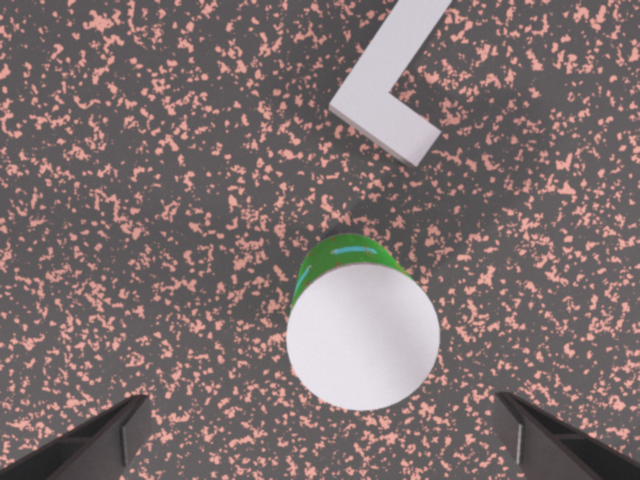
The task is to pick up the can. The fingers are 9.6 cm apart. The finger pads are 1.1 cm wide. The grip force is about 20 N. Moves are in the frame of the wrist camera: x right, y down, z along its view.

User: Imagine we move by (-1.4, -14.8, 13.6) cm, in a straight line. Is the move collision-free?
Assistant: Yes
